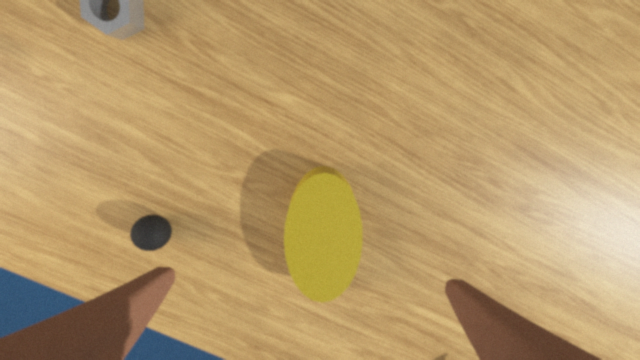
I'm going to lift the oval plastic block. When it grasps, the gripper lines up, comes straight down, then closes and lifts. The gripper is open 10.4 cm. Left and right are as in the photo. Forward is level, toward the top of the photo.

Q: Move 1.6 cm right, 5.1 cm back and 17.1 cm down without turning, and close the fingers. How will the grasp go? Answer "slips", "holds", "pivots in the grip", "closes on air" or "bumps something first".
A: holds

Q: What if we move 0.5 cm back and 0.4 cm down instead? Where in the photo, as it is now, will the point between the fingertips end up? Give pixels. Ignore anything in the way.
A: (311, 284)

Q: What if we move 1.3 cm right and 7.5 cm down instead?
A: (334, 211)

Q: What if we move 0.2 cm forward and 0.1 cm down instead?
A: (311, 273)
